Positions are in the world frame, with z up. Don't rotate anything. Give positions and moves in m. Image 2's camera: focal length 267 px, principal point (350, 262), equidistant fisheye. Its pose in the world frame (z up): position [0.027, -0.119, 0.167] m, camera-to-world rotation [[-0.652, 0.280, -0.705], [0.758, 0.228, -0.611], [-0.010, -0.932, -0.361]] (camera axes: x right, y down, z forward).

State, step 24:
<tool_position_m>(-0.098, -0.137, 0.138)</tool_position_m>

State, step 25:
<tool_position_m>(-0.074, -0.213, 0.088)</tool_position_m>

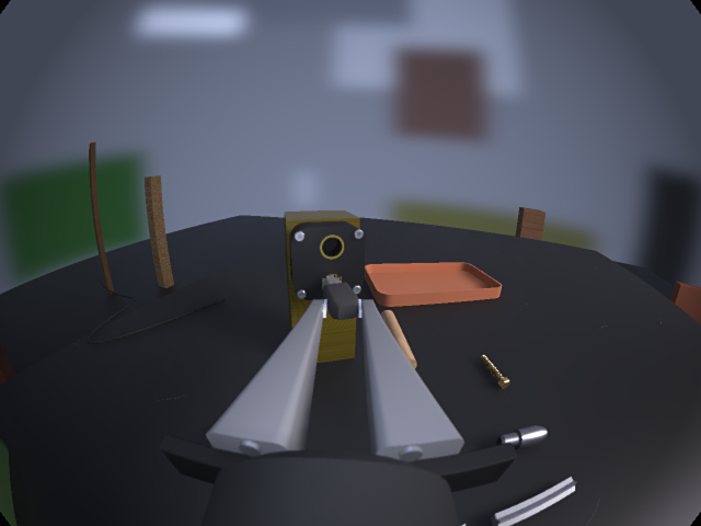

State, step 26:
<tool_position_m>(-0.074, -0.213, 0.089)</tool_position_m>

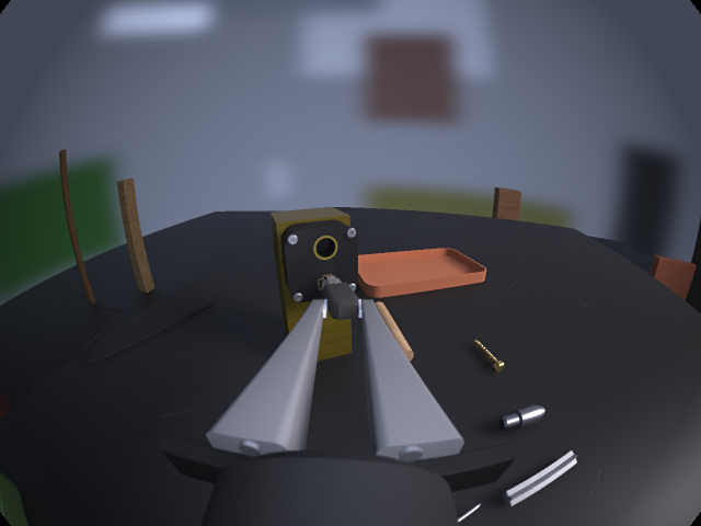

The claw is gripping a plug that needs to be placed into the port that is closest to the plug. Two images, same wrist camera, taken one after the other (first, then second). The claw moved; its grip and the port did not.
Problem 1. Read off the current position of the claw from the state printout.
(-0.074, -0.213, 0.089)
